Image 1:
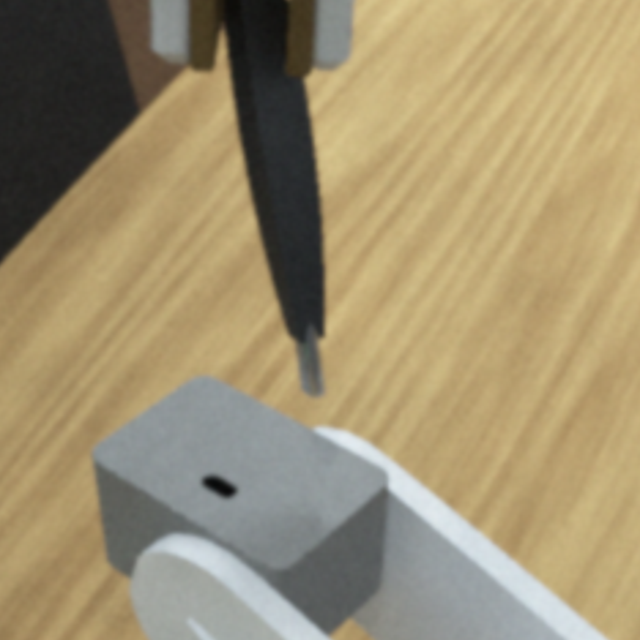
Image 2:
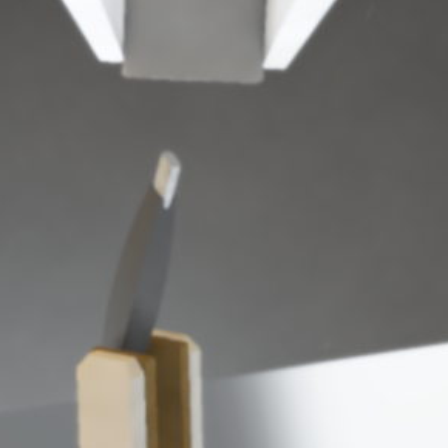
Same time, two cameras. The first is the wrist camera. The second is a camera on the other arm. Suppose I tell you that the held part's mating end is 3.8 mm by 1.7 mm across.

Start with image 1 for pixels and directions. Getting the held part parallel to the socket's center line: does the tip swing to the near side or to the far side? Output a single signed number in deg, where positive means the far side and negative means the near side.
21

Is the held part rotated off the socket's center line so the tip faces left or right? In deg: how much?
7° right

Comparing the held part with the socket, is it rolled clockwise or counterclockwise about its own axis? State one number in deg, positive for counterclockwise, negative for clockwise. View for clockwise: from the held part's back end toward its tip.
-29

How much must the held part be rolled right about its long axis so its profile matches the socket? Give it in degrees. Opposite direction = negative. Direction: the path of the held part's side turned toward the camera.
29

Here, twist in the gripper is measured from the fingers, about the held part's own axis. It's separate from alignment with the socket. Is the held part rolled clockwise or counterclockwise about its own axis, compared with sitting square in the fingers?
counterclockwise

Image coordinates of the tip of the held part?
(314, 391)

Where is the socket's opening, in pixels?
(219, 486)

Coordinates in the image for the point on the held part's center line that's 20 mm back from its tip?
(283, 184)

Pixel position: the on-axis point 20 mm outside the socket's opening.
(210, 325)

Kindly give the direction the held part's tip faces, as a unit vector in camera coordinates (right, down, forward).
[0.17, 0.92, 0.37]

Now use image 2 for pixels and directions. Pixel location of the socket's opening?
(220, 68)

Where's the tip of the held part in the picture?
(171, 159)

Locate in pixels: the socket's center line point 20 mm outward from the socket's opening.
(214, 203)

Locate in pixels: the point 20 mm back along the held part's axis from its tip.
(142, 270)

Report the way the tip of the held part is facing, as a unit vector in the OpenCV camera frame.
[0.27, -0.85, -0.46]

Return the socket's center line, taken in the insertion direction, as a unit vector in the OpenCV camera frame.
[0.06, -0.98, -0.17]

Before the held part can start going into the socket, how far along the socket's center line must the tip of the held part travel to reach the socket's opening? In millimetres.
12 mm

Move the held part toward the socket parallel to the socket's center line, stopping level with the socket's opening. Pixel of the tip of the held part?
(174, 73)

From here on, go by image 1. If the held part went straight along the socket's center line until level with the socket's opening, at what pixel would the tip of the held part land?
(312, 483)
